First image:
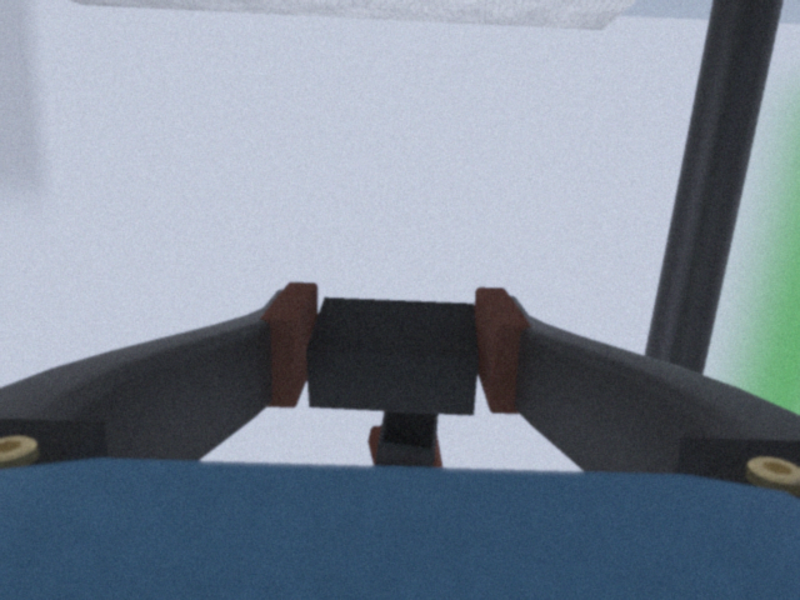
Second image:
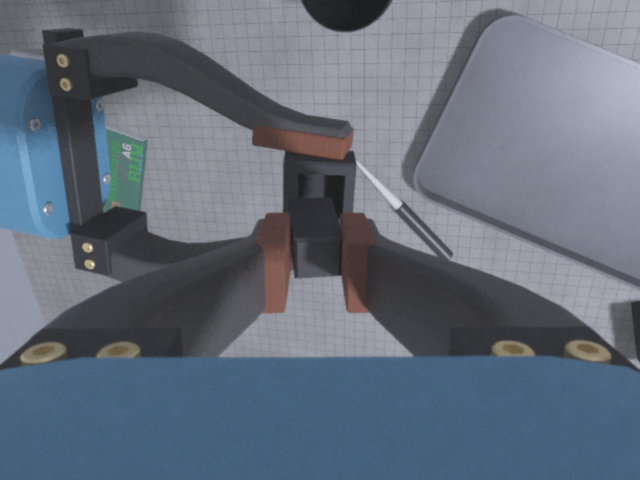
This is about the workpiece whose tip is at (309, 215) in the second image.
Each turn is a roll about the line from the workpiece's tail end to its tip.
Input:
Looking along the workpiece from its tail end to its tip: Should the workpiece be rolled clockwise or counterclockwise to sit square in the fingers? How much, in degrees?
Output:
0°

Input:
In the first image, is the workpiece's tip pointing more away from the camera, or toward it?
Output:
Toward

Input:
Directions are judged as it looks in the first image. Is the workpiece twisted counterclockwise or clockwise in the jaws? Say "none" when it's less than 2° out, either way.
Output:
none

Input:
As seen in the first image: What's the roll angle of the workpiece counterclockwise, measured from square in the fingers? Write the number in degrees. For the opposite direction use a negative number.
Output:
0
